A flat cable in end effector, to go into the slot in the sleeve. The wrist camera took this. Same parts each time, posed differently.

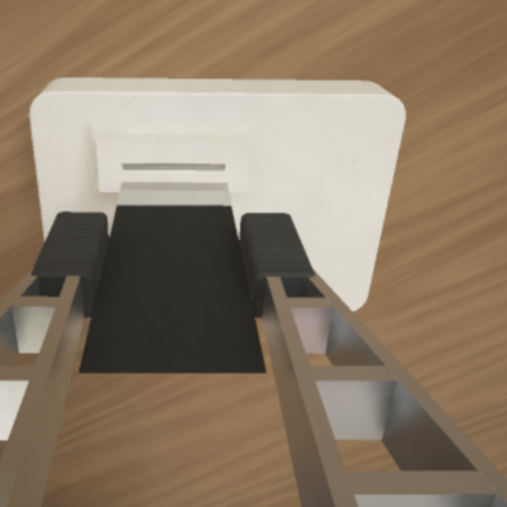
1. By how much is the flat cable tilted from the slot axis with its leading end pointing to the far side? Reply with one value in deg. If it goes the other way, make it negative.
-0.1

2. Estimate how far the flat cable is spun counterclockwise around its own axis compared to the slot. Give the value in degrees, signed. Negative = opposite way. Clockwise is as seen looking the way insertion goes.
0.0

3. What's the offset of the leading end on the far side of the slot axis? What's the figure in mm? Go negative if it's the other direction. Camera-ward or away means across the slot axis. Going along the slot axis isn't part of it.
0

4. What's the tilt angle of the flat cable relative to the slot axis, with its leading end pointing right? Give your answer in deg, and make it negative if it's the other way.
+0.1
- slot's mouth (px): [173, 167]

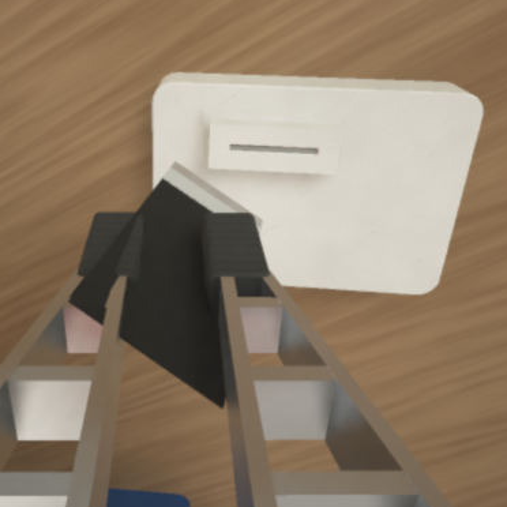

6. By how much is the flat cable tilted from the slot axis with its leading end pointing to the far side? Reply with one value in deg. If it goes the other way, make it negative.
+4.1

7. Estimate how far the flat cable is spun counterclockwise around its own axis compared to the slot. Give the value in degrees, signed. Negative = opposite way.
-29.6

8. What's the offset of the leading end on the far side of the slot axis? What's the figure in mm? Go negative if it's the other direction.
-4

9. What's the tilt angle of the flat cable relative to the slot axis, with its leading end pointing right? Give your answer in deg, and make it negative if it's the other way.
+9.2
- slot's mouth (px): [273, 149]

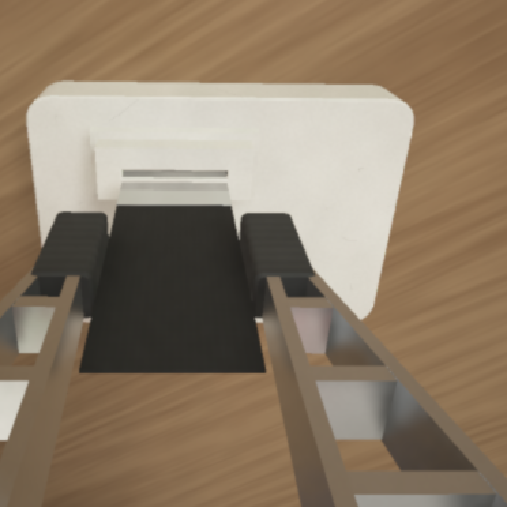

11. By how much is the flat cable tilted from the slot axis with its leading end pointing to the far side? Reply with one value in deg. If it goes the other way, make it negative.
0.0

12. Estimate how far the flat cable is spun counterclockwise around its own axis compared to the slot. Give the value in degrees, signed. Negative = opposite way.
0.0

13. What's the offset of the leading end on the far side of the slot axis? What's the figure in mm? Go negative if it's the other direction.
0

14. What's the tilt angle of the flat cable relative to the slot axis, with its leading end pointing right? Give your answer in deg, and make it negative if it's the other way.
0.0
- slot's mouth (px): [174, 174]

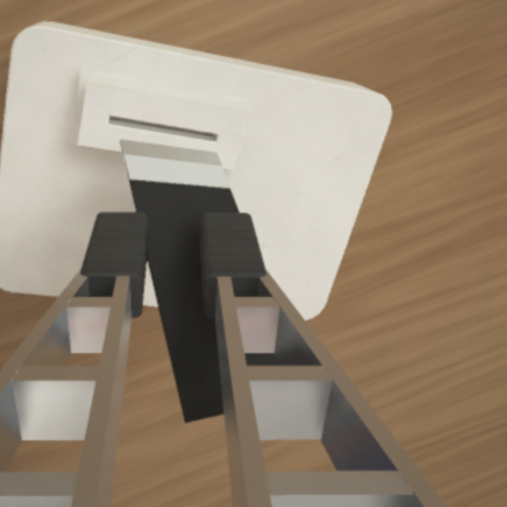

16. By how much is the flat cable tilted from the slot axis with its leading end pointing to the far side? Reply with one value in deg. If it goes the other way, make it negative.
-33.8

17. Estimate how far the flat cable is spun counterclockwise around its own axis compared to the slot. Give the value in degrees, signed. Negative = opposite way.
-10.6

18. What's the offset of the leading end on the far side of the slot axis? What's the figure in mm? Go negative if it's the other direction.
+2

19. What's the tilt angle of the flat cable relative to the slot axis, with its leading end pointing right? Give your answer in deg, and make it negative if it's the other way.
-0.8
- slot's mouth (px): [164, 129]

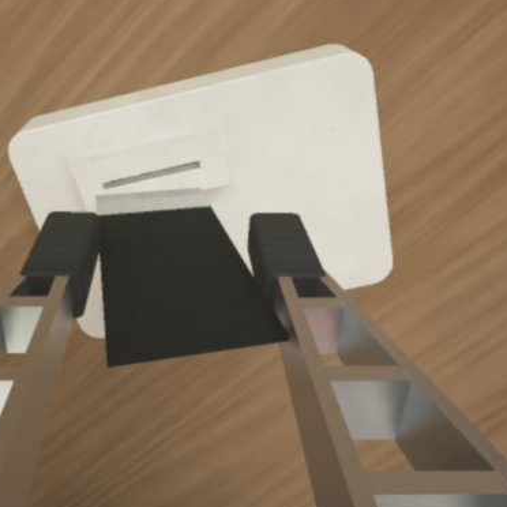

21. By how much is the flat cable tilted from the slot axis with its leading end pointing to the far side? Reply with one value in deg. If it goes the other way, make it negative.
+5.2

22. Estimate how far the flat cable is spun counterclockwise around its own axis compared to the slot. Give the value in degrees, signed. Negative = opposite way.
-14.9

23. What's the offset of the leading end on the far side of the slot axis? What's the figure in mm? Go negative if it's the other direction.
0

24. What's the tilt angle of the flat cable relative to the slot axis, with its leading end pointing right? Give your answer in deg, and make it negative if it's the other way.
-10.8
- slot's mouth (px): [150, 176]

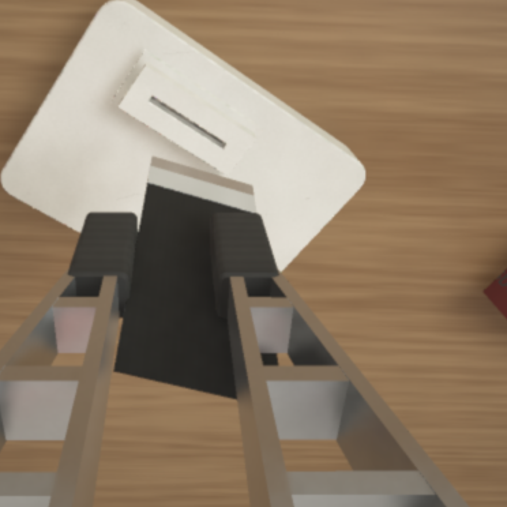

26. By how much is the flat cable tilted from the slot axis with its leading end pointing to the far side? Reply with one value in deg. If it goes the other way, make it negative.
-7.7

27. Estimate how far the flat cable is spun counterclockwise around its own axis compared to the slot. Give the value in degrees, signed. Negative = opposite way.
+16.4

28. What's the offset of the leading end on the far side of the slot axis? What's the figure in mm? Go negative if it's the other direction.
+2

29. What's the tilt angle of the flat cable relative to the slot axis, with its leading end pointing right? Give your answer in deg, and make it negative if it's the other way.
+3.7
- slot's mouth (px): [188, 123]

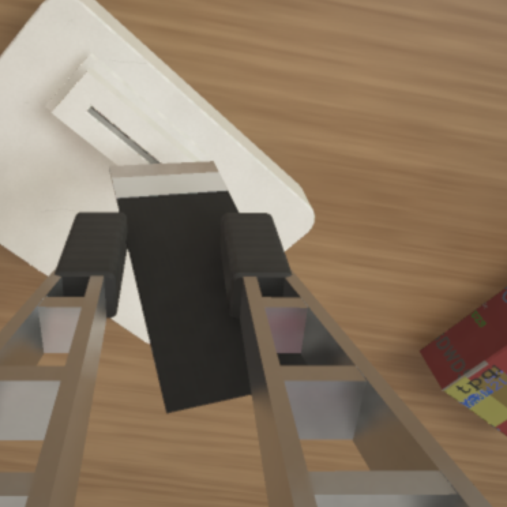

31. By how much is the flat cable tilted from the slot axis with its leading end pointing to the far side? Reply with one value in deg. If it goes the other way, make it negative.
-12.1

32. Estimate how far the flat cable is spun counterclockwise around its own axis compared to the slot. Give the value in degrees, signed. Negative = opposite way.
+35.6

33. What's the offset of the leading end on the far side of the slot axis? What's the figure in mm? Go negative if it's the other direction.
-2

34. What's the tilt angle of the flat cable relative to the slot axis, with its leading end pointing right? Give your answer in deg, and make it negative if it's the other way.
-17.2
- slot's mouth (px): [128, 141]

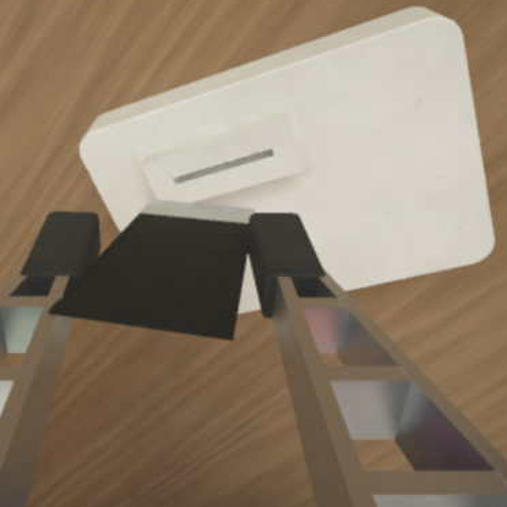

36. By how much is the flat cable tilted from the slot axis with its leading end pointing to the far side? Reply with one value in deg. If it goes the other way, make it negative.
+15.5

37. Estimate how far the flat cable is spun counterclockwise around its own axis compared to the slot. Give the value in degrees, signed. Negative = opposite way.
-21.0

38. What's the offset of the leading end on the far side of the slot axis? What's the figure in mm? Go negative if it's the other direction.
+6

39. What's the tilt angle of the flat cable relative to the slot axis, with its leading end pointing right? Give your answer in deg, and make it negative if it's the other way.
+6.8
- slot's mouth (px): [222, 168]
